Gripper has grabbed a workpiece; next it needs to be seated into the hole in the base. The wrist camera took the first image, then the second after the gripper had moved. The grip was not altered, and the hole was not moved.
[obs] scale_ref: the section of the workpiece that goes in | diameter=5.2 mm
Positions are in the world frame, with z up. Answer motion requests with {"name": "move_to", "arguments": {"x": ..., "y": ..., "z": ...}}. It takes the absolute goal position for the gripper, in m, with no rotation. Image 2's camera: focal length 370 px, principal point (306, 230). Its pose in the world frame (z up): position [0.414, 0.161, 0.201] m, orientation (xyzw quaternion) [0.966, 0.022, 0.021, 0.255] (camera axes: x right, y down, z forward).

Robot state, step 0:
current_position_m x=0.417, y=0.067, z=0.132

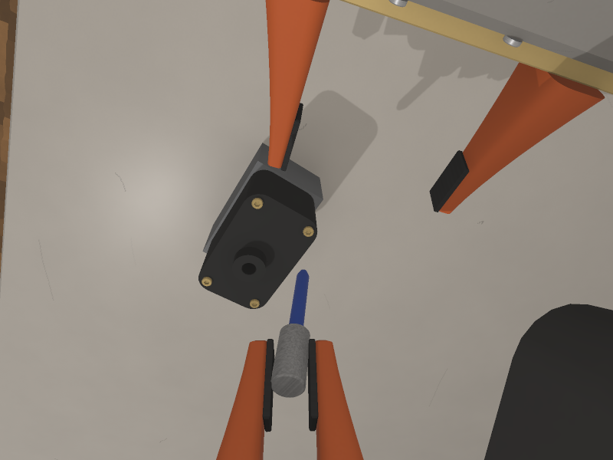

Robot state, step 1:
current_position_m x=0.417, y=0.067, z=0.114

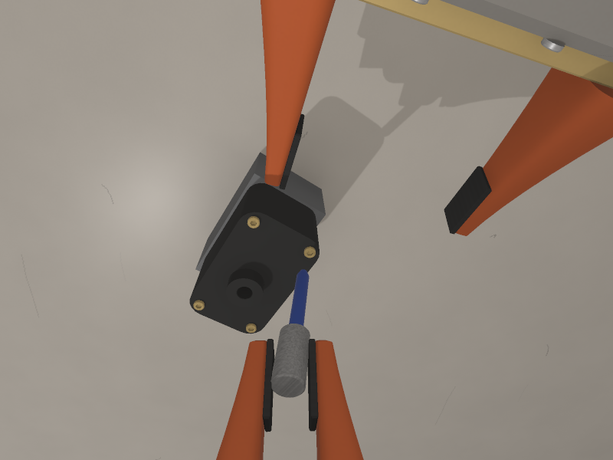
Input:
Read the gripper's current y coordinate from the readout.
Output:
0.067
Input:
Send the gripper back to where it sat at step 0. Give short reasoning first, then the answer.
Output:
Now at x=0.417, y=0.067, z=0.114
Move by x=0.000, y=0.000, z=0.018
x: 0.417 + 0.000 = 0.417
y: 0.067 + 0.000 = 0.067
z: 0.114 + 0.018 = 0.132
Answer: {"name": "move_to", "arguments": {"x": 0.417, "y": 0.067, "z": 0.132}}
